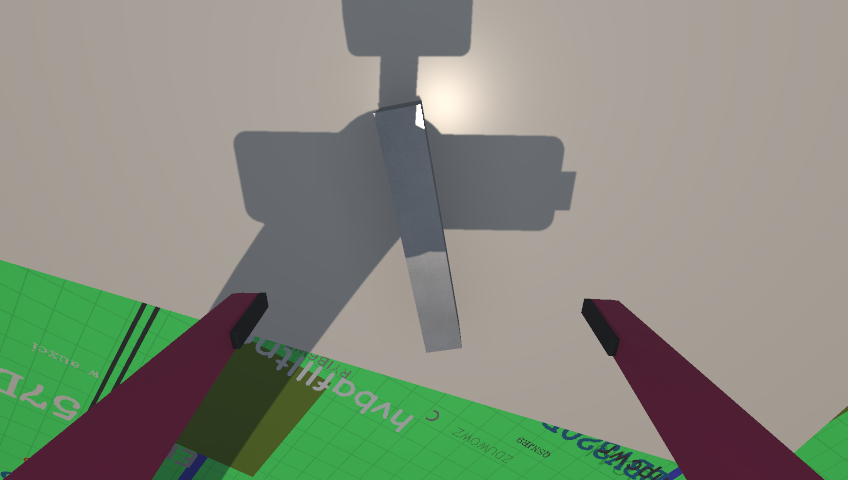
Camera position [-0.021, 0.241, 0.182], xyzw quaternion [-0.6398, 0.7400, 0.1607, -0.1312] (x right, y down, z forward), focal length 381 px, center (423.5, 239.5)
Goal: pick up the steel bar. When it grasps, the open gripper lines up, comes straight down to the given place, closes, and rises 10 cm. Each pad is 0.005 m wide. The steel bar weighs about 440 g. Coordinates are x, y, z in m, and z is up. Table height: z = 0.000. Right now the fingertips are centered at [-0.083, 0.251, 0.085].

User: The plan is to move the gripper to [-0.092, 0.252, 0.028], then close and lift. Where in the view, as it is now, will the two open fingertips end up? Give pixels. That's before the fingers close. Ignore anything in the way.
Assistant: [322, 245] and [532, 248]

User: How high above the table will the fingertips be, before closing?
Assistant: 0.028 m

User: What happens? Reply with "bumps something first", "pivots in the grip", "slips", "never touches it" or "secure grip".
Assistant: never touches it
